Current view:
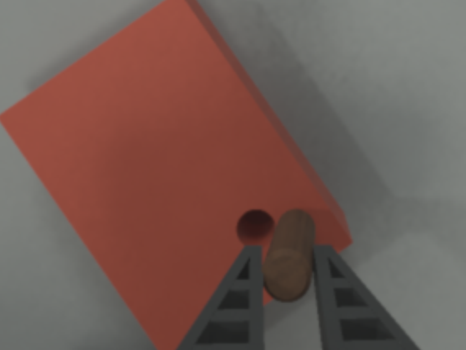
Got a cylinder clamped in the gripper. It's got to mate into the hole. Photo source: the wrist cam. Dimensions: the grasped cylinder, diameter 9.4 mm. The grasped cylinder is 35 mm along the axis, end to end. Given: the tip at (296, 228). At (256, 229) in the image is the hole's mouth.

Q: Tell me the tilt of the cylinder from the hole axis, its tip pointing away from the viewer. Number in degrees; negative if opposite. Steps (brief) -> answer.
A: If it were straight, the cylinder would be seen about 22° from end-on
It's seen about 14° from end-on
Its tail end leans 22 - 14 = 8° toward the viewer, so its tip points away from the viewer
Final answer: 8
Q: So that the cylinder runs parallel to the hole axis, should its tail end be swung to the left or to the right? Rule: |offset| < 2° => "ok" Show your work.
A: Tip at (296, 228)
30 mm back along its center line: (287, 267)
If it were straight, that would be at (301, 292)
The difference has a component of 14.0 px to the left
At about 5.27 px/mm, that's 14.0 / 5.27 = 2.7 mm
Its tail end leans asin(2.7 / 30) = 5° that way, so its tip points to the right
Final answer: right
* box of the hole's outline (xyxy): [236, 209, 276, 249]
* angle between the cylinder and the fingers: 26°
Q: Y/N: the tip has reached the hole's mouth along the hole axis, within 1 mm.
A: yes
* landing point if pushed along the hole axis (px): (296, 226)
